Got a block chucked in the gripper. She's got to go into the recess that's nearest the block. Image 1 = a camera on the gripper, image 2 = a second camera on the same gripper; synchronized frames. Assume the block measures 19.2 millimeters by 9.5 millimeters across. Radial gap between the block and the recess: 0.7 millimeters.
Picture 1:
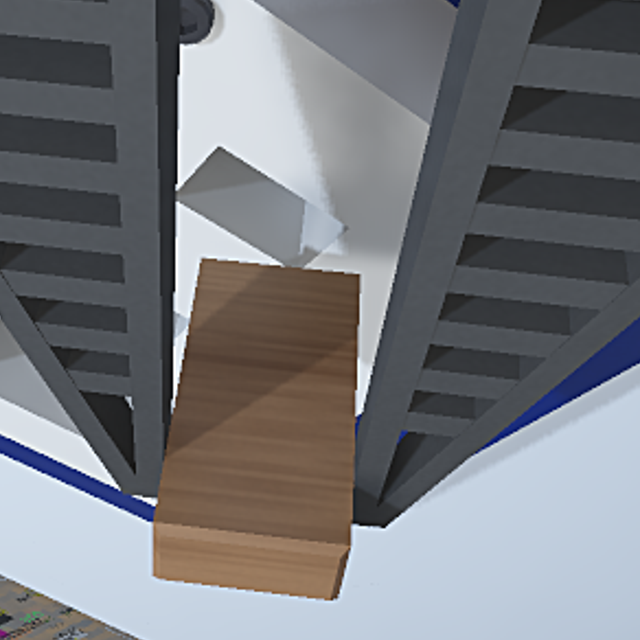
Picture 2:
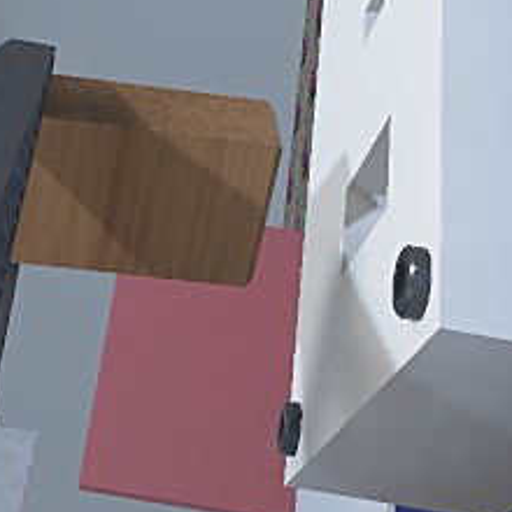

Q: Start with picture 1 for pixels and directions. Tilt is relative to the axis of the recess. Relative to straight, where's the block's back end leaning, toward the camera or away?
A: It's leaning toward the camera.
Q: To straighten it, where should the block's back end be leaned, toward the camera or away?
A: It should be leaned away from the camera.
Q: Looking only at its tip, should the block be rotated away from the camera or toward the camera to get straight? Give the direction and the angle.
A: Toward the camera, 5°
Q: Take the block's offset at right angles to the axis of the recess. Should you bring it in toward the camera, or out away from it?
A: In toward the camera
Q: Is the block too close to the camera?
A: No.
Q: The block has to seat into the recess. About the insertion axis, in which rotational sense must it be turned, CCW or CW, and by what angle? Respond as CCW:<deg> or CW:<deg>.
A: CW:32
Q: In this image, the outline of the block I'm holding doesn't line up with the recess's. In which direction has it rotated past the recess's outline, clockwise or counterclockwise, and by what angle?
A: Counterclockwise, 32°.
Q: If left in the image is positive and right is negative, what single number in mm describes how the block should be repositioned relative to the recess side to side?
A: +3 mm
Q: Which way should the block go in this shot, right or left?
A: It should go left.
